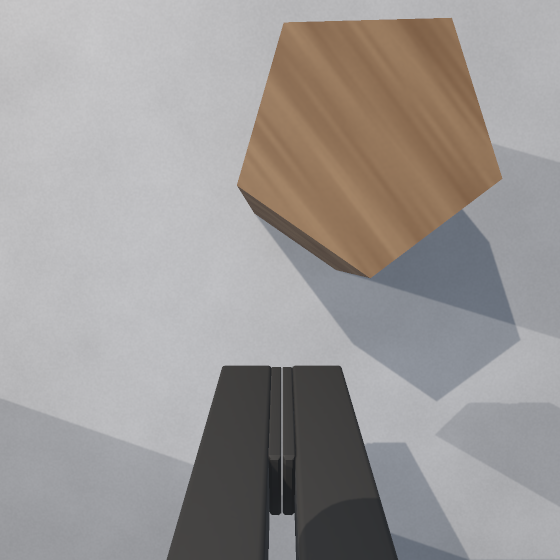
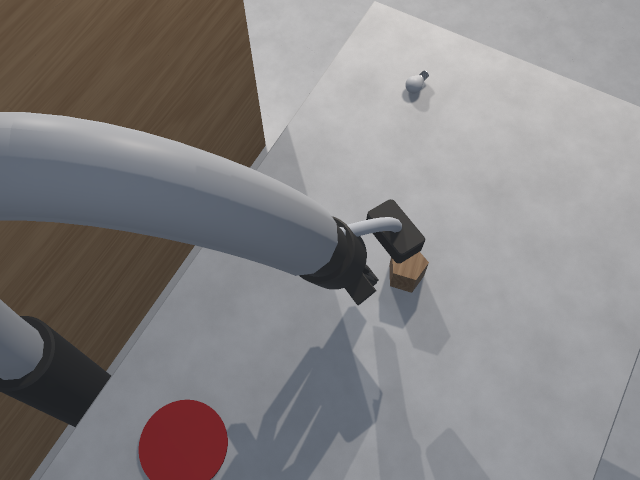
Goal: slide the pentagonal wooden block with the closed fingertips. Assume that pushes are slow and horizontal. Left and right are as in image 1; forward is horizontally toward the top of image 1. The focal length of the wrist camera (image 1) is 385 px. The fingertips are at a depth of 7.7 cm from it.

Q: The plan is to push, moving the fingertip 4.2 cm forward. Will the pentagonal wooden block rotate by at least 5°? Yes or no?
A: Yes
